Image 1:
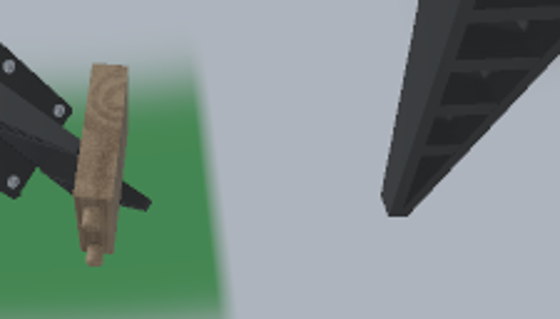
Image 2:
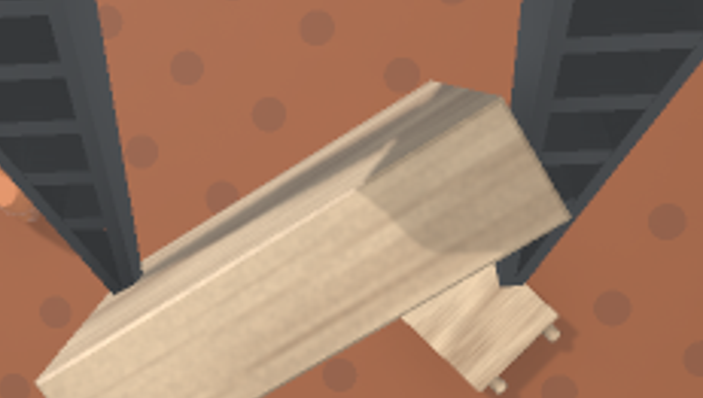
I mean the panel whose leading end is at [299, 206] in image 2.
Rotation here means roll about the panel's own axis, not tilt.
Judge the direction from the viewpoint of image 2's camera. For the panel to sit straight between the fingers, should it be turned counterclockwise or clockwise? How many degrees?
Clockwise, 29.7°
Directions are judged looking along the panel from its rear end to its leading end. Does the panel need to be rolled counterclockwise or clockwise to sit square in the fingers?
Clockwise
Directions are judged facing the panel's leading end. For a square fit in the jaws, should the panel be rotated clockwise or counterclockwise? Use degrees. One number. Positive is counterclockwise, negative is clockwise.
29.7
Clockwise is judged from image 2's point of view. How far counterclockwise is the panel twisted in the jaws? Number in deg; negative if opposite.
29.7
